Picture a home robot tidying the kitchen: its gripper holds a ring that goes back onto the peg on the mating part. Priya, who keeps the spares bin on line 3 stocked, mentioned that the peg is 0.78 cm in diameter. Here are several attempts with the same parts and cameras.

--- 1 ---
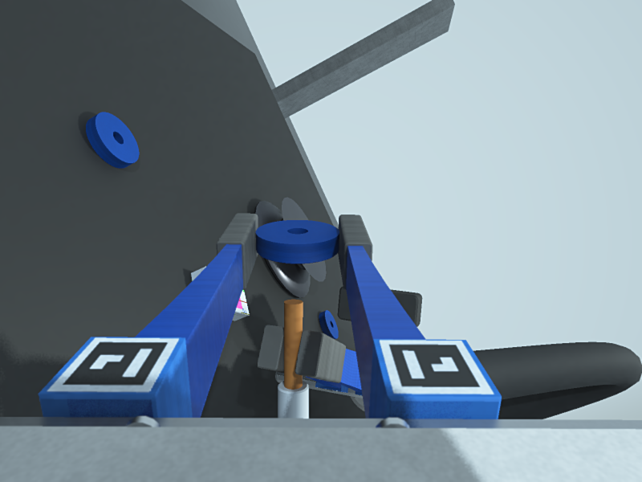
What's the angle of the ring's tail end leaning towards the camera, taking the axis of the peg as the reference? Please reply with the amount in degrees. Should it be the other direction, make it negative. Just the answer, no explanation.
10.6
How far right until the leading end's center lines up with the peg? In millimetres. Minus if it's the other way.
-1.7
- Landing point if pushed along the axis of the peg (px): (297, 301)
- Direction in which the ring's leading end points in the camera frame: [-0.01, 0.95, 0.31]
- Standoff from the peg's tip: 21.7 mm

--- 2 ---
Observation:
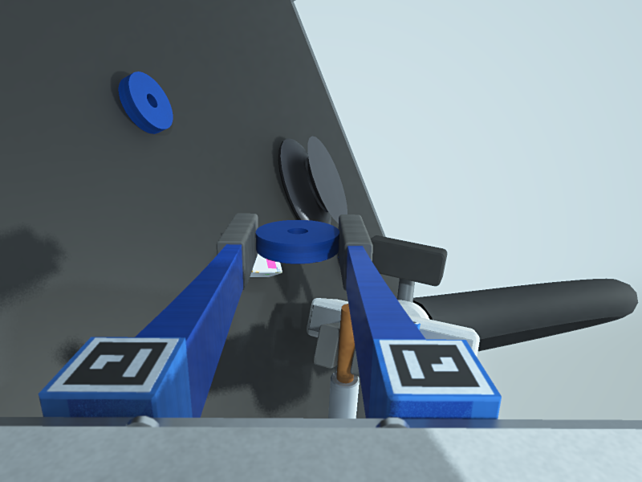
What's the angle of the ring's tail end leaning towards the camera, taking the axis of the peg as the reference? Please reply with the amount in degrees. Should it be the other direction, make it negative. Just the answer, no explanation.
-2.8
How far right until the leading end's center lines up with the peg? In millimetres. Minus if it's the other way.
23.1
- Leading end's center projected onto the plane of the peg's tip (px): (296, 305)
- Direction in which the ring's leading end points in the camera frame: [-0.01, 0.95, 0.31]
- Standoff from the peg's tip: 25.6 mm

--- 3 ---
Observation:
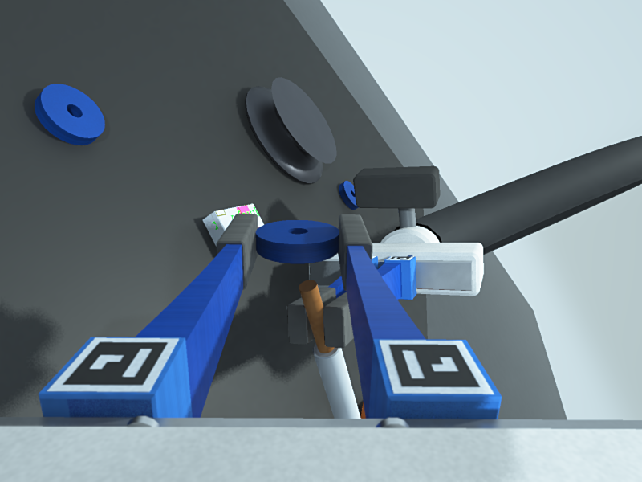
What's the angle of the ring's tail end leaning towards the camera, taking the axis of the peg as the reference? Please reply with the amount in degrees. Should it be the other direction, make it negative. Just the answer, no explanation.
-11.0
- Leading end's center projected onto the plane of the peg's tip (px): (306, 279)
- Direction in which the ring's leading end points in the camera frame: [-0.01, 0.95, 0.31]
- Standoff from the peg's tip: 15.6 mm

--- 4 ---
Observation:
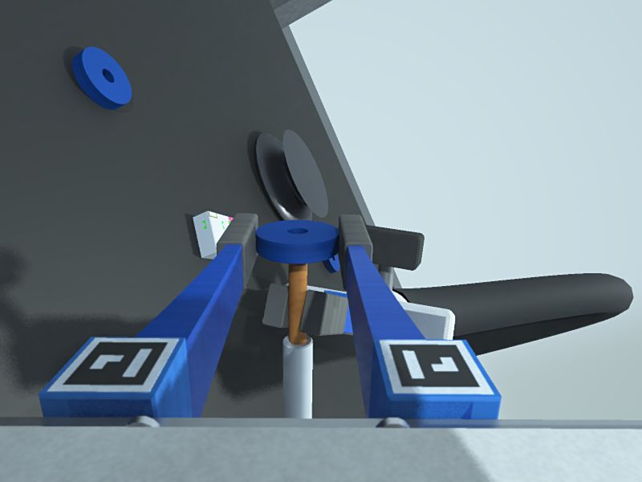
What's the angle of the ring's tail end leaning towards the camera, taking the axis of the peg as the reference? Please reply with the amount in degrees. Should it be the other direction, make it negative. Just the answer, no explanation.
0.0
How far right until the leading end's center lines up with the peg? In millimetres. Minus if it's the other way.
0.0
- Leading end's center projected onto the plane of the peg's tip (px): (297, 262)
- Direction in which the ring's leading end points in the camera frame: [-0.01, 0.95, 0.31]
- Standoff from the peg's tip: 5.7 mm

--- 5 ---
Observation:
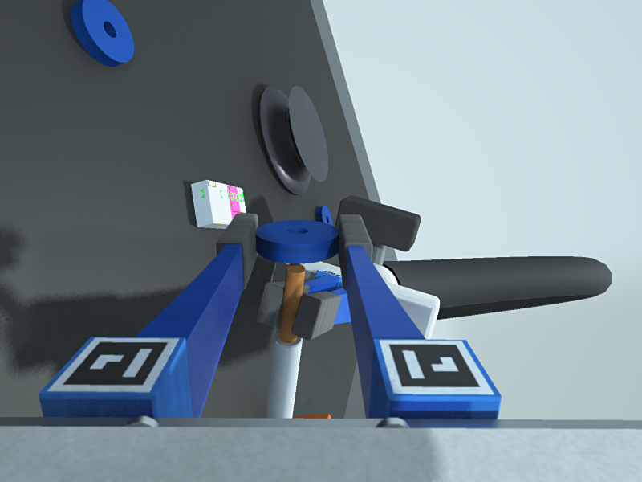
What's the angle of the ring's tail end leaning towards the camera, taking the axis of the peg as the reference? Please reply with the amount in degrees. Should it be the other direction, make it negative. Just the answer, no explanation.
-8.6
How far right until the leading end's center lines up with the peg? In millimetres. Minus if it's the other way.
0.1
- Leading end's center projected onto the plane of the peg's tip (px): (295, 266)
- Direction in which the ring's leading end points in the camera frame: [-0.01, 0.95, 0.31]
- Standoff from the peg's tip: 8.0 mm

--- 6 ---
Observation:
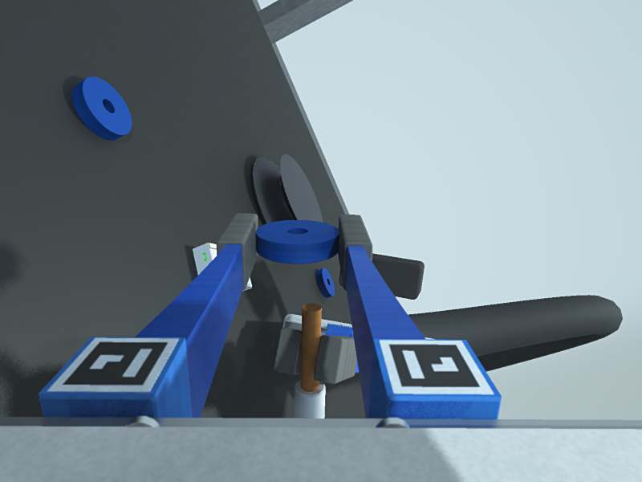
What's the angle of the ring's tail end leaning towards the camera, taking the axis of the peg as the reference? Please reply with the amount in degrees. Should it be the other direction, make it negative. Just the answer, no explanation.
1.8
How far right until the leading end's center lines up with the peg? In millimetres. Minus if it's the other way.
6.1
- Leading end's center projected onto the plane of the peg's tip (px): (297, 295)
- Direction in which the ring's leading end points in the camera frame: [-0.01, 0.95, 0.31]
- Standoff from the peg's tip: 20.4 mm

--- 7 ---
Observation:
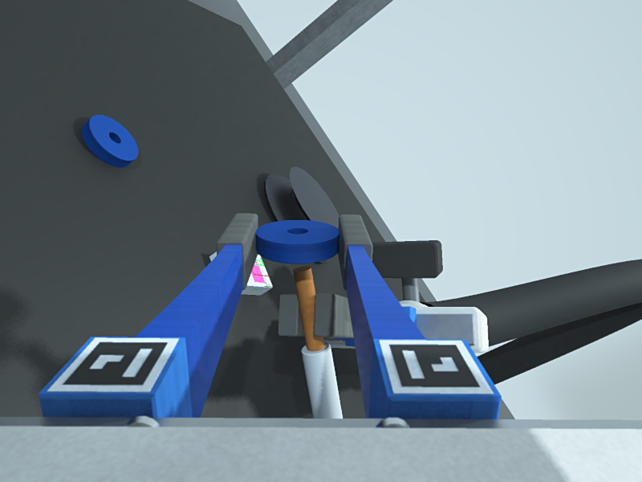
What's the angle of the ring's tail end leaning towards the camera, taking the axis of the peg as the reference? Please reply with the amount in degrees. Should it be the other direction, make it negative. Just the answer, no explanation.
7.1
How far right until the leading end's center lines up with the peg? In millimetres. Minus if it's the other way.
0.3
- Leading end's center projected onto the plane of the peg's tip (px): (301, 272)
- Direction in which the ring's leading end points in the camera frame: [-0.01, 0.95, 0.31]
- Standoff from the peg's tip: 9.8 mm
